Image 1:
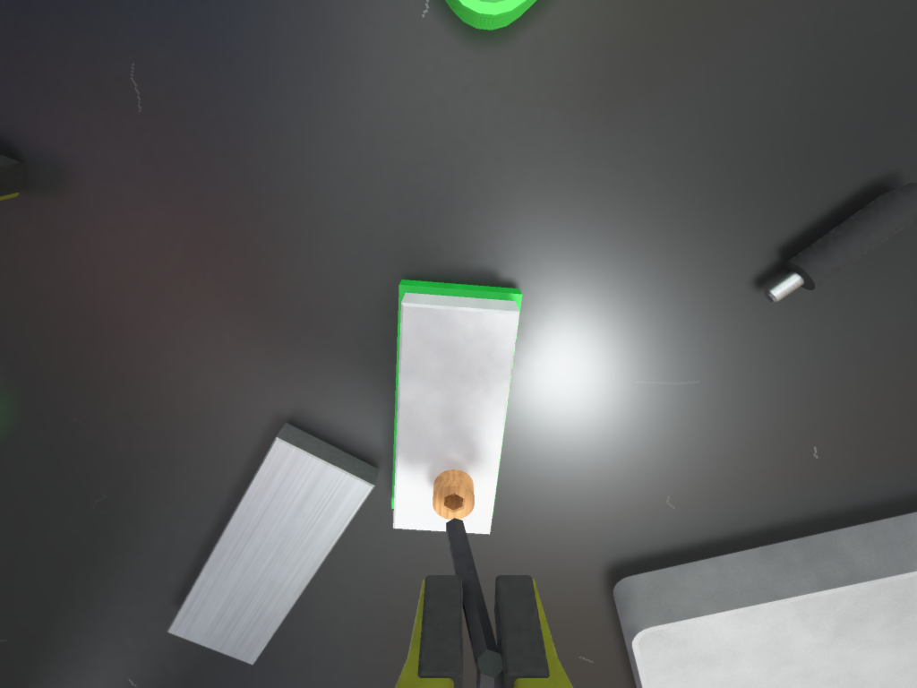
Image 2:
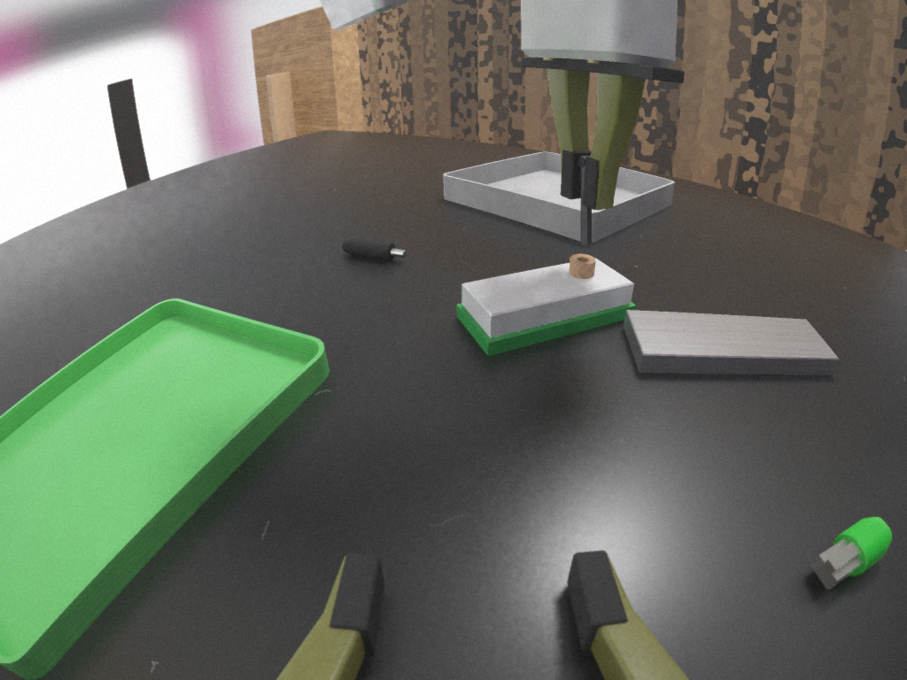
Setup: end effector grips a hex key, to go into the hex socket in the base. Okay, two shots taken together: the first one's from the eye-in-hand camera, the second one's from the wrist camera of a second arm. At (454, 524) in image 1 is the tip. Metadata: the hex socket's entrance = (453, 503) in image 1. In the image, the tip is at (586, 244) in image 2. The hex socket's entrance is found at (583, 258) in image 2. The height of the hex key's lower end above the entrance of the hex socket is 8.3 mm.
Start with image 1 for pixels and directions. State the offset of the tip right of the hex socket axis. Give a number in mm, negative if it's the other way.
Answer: +0.3

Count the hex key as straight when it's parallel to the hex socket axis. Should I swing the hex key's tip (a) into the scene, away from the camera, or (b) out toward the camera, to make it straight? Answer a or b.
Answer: a

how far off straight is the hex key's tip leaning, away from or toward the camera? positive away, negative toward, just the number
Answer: -3°

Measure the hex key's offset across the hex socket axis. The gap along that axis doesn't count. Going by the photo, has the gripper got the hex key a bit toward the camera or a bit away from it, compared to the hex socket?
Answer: A bit away from the camera, 1.4 mm.

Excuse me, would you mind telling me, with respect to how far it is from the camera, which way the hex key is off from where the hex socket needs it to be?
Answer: Too far from the camera

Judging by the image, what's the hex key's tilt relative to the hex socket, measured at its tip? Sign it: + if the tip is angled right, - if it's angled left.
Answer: -11°
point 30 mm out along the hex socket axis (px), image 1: (452, 578)
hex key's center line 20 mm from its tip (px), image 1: (467, 578)
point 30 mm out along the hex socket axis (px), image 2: (587, 206)
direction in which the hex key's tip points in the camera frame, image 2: [0.06, 0.93, 0.36]
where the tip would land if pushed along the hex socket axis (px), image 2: (584, 258)
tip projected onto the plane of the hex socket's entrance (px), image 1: (454, 506)

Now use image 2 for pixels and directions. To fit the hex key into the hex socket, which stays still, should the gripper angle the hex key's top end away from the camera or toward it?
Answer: Angle the top end 11 degrees toward the camera.

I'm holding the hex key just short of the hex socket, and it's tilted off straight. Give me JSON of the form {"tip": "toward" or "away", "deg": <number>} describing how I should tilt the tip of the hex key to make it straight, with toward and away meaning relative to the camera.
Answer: {"tip": "away", "deg": 11}
